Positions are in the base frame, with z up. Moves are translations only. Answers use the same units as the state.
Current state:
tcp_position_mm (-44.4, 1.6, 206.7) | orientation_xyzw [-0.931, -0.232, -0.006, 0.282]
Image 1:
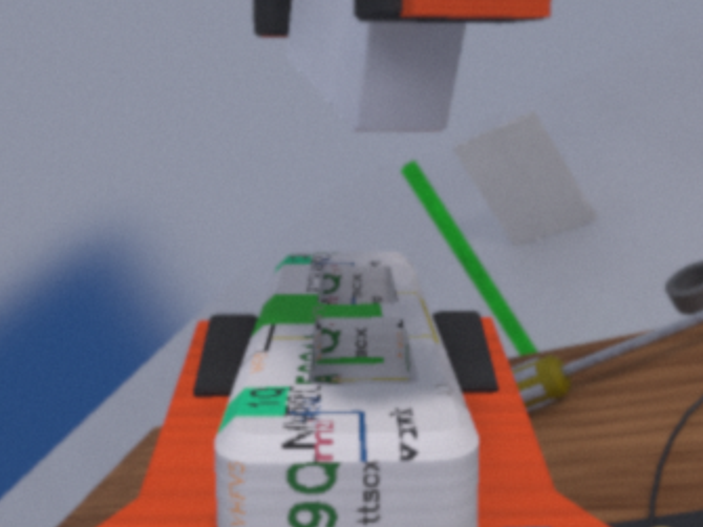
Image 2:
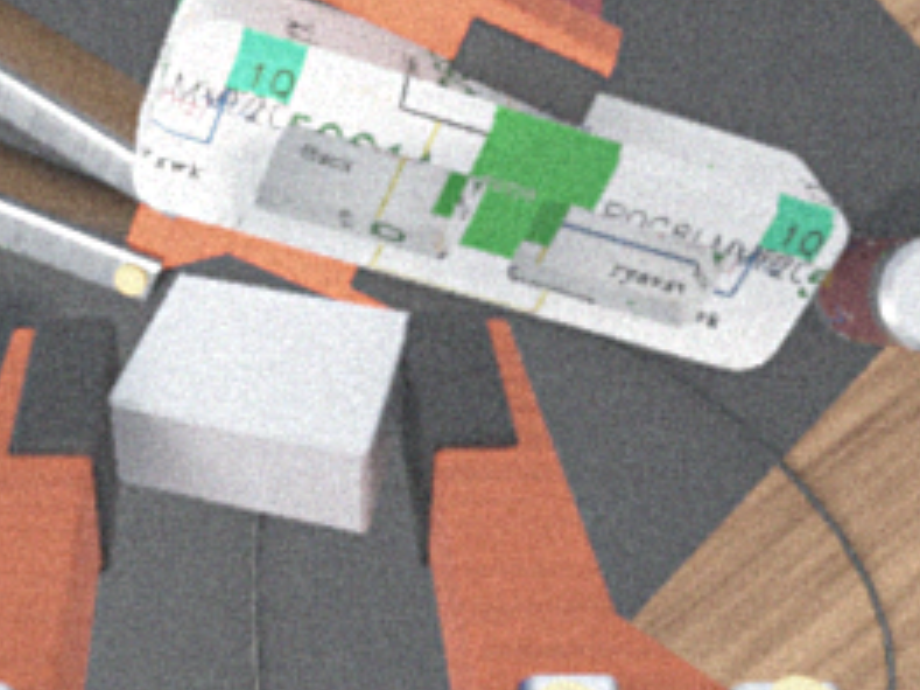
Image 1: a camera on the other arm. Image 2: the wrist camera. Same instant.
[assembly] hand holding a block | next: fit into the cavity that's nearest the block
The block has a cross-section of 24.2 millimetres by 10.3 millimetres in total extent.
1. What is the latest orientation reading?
[-0.931, -0.232, -0.006, 0.282]
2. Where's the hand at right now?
(-44.4, 1.6, 206.7)
